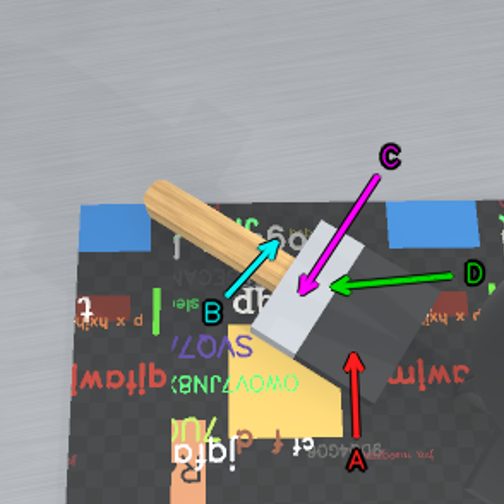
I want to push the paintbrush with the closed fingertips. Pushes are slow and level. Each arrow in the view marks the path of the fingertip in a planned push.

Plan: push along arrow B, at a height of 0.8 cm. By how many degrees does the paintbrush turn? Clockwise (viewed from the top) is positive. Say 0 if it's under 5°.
23
